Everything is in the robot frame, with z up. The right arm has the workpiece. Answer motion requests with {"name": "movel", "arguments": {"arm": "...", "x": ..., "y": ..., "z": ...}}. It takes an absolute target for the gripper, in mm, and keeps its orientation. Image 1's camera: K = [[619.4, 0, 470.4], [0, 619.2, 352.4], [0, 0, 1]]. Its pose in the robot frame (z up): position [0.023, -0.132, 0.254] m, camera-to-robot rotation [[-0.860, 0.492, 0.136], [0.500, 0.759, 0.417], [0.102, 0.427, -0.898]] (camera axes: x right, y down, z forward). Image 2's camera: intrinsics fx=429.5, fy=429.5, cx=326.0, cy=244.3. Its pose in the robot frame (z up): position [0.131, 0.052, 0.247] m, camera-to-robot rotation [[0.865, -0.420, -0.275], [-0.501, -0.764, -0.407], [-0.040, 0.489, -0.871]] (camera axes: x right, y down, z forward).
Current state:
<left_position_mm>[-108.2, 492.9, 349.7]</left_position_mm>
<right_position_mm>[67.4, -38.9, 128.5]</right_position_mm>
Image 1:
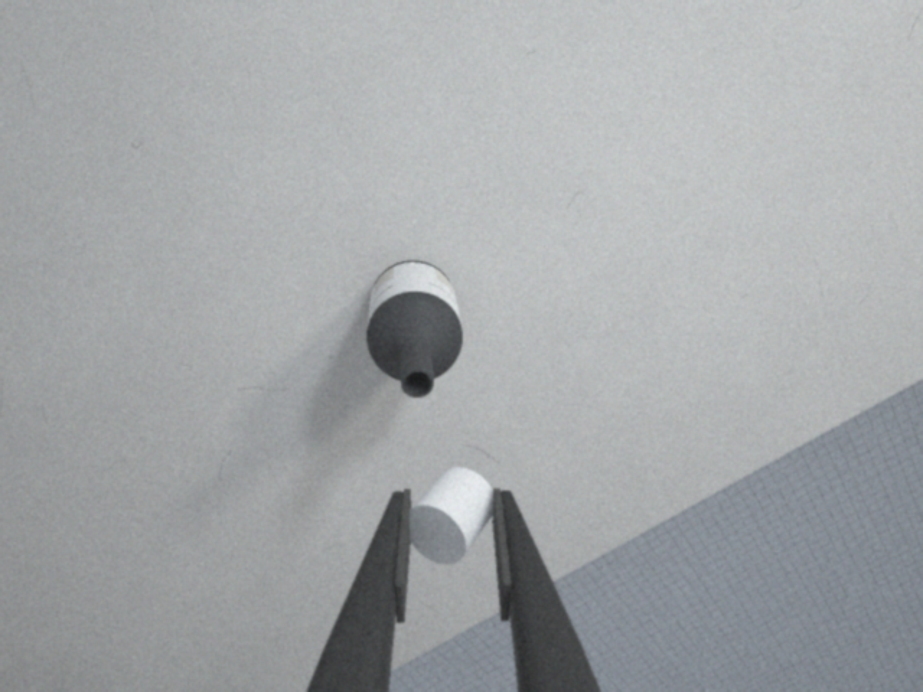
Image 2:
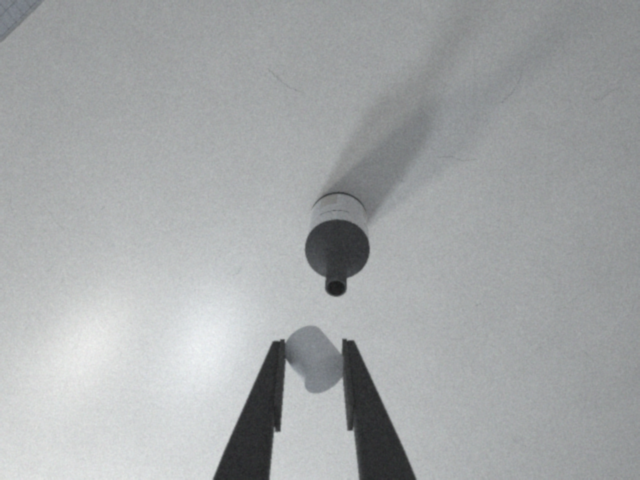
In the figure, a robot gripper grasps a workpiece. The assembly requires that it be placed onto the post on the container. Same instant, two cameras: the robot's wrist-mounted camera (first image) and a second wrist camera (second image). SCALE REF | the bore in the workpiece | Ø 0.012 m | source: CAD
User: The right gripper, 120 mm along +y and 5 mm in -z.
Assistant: {"name": "movel", "arguments": {"arm": "right", "x": 67.4, "y": 81.1, "z": 123.5}}

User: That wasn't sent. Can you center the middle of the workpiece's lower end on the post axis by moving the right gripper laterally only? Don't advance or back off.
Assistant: {"name": "movel", "arguments": {"arm": "right", "x": 73.3, "y": -51.4, "z": 128.5}}
